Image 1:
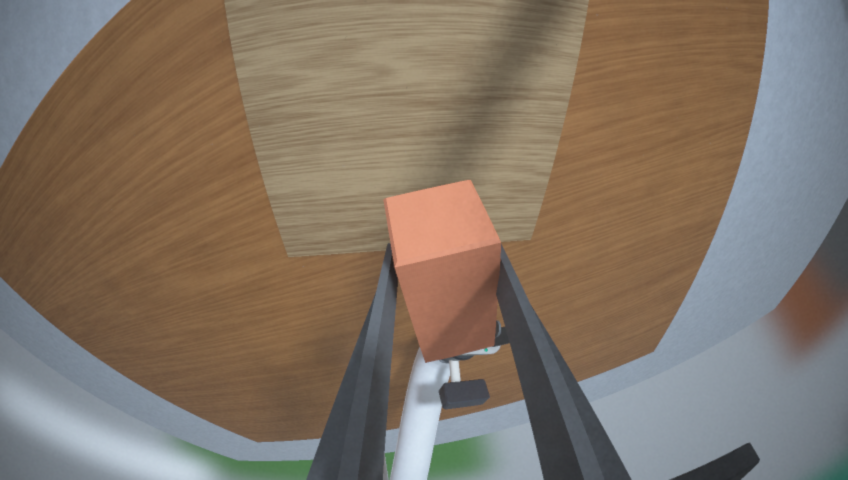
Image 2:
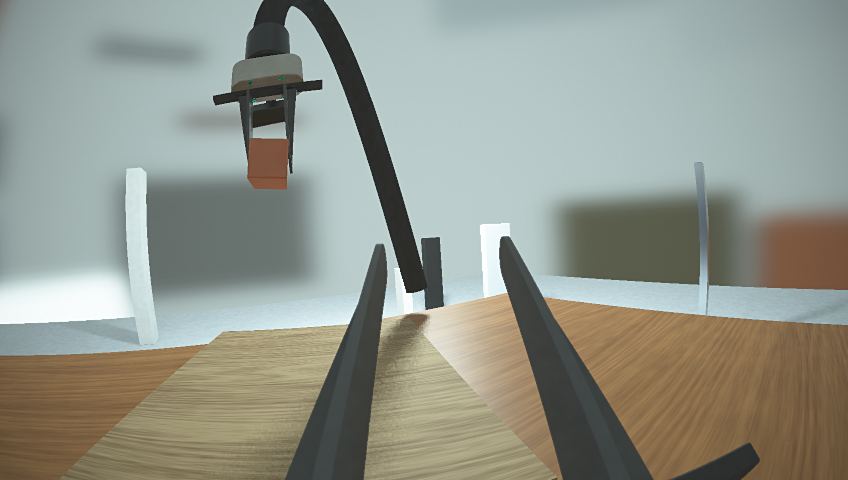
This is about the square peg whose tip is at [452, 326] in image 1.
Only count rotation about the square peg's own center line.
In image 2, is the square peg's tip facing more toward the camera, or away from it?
toward
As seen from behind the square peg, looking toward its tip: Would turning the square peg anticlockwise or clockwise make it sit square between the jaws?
clockwise
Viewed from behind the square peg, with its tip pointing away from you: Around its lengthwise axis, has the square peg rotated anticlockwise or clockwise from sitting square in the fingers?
anticlockwise
